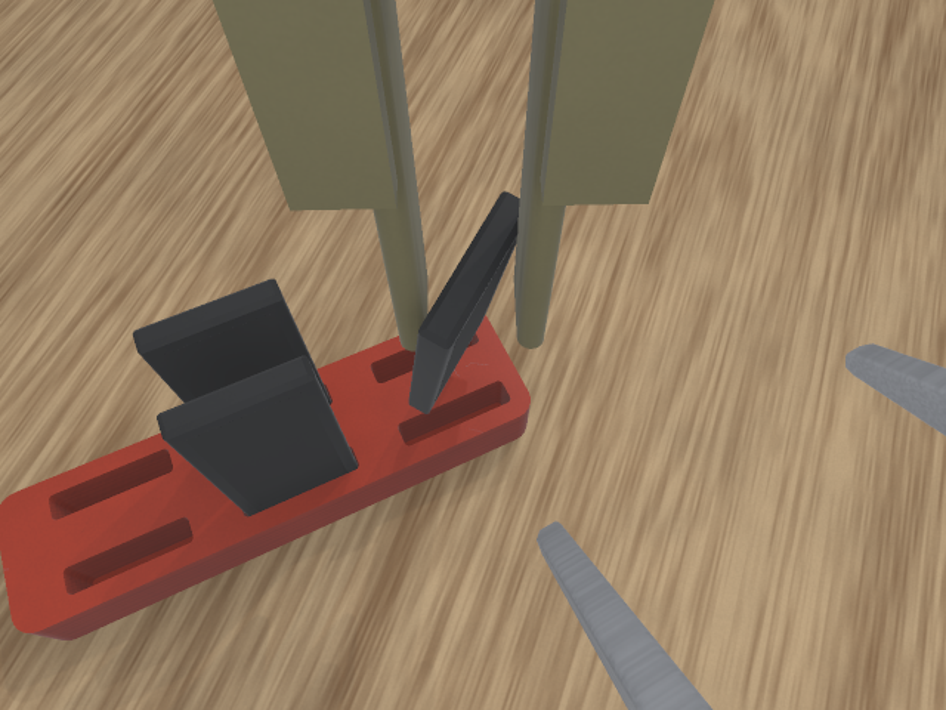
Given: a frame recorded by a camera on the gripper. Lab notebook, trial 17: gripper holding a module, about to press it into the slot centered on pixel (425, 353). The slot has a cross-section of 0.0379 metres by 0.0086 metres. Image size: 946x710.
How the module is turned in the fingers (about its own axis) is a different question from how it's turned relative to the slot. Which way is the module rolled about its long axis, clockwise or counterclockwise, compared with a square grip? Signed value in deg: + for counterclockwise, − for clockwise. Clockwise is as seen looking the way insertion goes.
-30.1

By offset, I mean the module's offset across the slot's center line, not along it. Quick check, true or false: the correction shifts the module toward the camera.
False

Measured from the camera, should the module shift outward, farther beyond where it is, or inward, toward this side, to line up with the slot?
Outward

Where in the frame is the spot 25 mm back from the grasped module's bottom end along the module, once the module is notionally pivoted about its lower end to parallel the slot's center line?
(442, 320)

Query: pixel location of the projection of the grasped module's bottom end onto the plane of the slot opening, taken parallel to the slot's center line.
(448, 381)

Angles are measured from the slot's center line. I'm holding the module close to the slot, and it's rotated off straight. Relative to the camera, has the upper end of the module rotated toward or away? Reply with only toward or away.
toward

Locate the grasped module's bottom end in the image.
(446, 360)

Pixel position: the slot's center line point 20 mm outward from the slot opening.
(420, 324)

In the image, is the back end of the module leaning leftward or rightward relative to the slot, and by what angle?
Rightward, 5.1°

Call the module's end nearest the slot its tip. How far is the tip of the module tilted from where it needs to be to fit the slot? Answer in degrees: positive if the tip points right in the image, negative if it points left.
-5.1°

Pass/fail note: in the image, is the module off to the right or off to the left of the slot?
Off to the right

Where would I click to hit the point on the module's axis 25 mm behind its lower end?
(452, 340)

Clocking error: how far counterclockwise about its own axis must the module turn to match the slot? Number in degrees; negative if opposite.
-36.5

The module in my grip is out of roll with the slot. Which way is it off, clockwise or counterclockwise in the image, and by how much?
Counterclockwise, by 36.5°.

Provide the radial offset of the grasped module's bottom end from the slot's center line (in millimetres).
13.4
